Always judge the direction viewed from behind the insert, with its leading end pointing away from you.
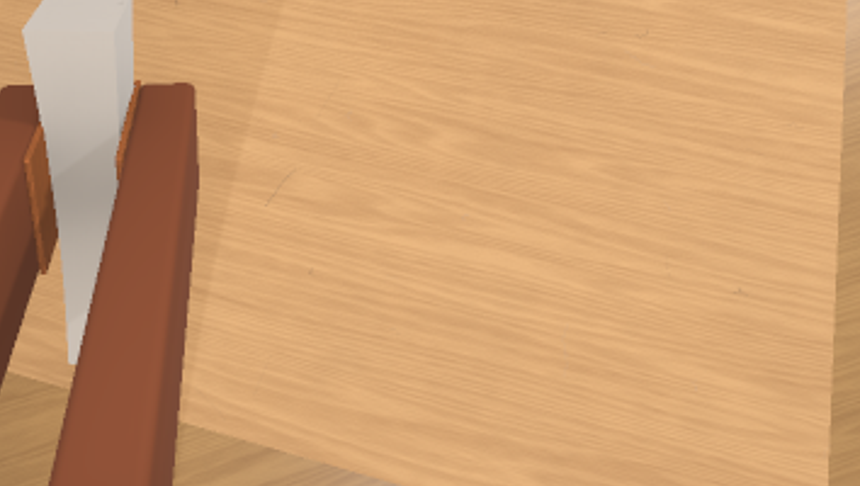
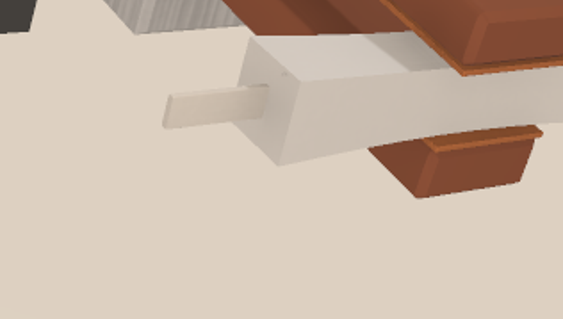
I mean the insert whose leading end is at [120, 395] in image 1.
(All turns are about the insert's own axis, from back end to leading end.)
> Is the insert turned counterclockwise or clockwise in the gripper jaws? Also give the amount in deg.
4 degrees clockwise
